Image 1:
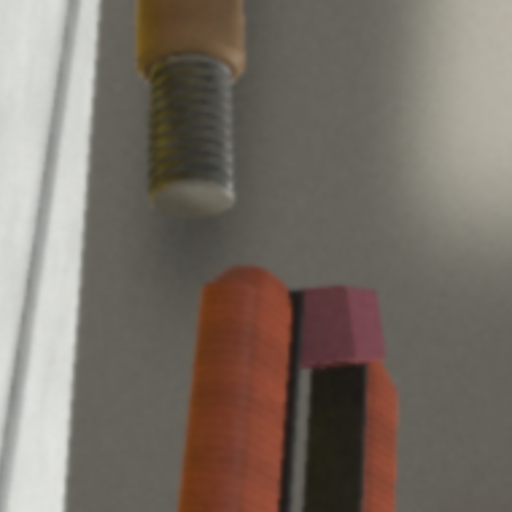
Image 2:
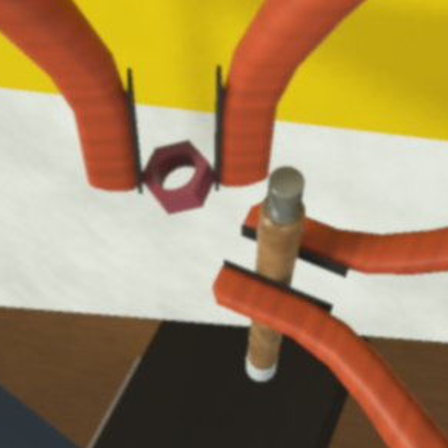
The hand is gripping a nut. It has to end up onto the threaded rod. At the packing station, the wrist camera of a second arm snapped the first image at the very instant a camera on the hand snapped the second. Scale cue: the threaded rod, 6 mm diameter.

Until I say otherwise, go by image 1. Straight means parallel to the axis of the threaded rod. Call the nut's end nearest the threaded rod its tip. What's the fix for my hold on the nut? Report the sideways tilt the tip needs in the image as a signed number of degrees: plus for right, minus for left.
4°

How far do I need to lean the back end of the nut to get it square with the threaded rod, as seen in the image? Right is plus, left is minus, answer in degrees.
-4°

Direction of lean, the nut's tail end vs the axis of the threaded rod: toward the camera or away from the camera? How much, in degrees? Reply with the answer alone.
Away, 14°

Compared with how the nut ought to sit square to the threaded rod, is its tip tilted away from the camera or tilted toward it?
Toward it

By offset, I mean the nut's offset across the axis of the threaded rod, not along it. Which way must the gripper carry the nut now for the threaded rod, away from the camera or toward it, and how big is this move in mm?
Toward the camera, 14.5 mm.

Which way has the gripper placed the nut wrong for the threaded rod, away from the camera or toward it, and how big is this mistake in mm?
Away from the camera, 14.5 mm.
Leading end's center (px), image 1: (303,294)
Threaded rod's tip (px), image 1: (191,202)
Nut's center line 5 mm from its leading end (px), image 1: (311,364)
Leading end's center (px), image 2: (183,185)
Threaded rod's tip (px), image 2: (286,180)
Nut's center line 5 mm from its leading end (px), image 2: (173,169)
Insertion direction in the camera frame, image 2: [0.05, 0.47, 0.88]
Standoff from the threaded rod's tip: 1.6 mm
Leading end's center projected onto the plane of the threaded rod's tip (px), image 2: (184,190)
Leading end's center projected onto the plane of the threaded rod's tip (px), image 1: (302,274)

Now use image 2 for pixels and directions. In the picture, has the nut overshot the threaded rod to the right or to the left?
It has overshot to the left.

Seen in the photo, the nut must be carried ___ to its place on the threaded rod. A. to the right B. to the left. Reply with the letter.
A
